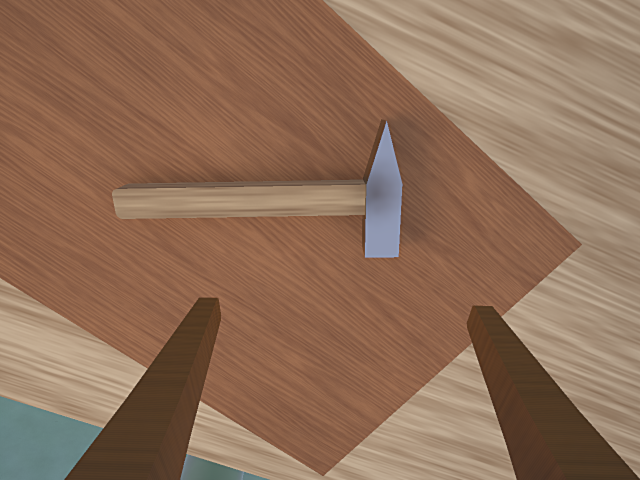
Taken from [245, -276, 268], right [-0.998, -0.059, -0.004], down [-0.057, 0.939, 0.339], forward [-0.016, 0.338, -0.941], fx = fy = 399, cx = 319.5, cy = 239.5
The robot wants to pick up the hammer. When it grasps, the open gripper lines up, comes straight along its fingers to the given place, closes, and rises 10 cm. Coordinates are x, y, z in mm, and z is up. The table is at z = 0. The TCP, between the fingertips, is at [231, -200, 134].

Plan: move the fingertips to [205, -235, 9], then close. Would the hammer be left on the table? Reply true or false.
false

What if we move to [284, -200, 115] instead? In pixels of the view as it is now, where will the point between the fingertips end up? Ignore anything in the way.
[219, 280]

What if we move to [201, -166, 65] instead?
[386, 303]

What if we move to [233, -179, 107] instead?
[334, 319]
